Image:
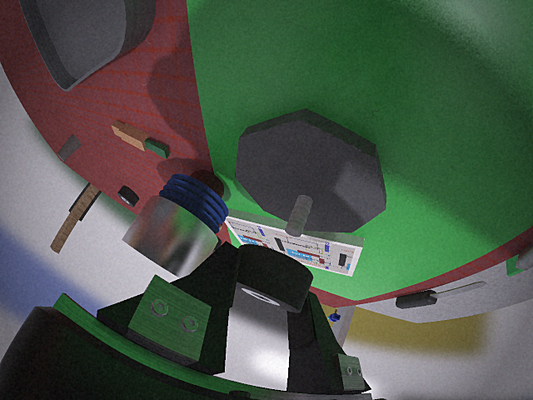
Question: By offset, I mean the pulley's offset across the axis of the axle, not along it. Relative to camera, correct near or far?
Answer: Near
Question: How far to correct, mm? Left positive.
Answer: -2 mm
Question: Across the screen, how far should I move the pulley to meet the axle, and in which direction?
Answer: 2 mm to the right
